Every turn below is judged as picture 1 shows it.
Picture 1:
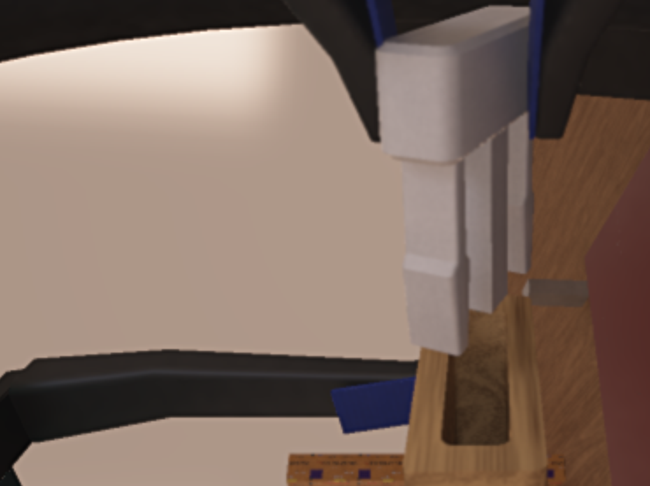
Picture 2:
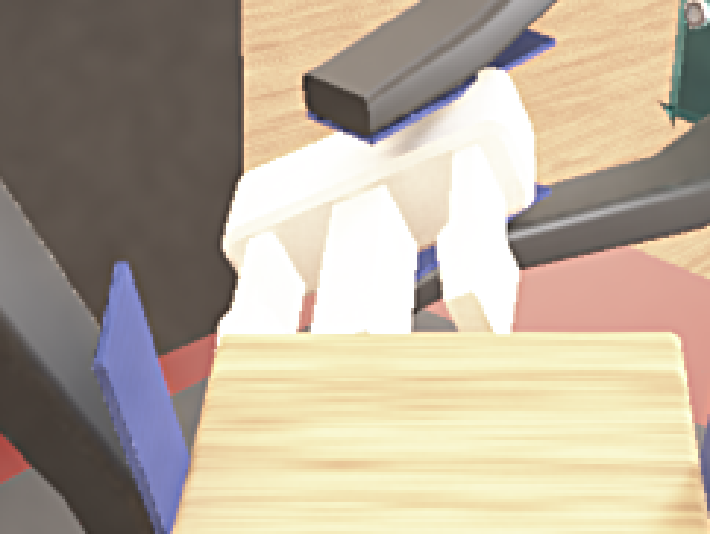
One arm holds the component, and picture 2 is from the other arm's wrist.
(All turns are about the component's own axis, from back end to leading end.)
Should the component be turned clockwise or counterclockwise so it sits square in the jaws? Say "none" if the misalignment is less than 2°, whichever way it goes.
counterclockwise
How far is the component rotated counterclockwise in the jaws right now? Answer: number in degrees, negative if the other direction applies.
-23.2
